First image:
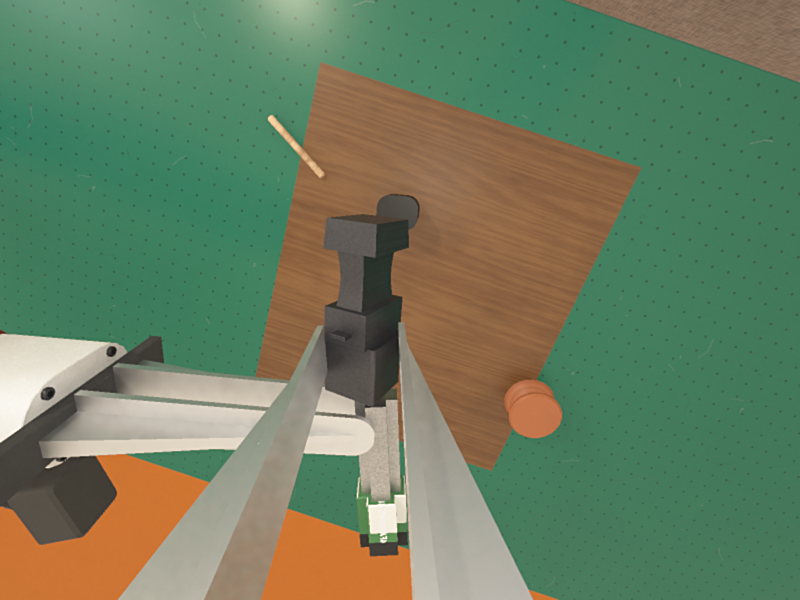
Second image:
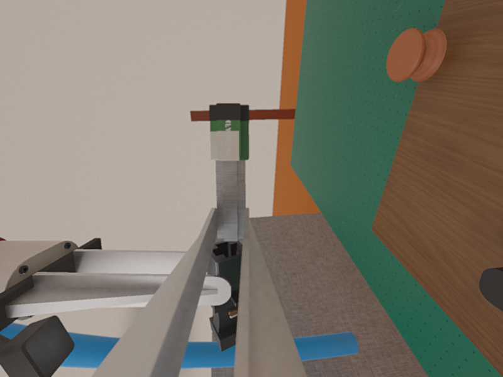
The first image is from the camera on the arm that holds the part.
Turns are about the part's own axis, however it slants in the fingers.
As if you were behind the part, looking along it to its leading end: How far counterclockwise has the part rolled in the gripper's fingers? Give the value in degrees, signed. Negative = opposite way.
-29

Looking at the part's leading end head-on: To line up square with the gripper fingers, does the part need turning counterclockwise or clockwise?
clockwise

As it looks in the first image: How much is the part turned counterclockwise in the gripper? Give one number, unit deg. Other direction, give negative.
-29

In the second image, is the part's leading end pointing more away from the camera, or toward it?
toward
